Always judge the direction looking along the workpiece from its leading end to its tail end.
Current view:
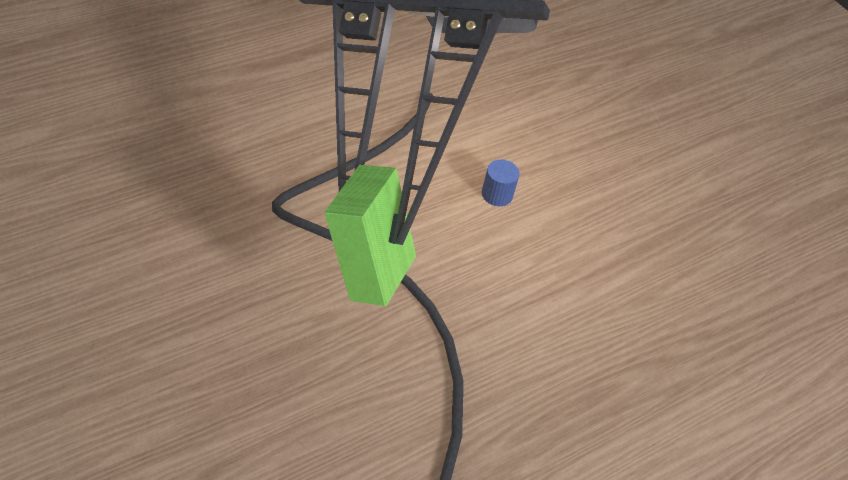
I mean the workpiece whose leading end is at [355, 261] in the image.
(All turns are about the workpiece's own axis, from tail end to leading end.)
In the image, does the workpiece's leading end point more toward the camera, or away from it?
Toward

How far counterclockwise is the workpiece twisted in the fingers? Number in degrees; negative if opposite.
3

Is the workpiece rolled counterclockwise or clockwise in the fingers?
Counterclockwise
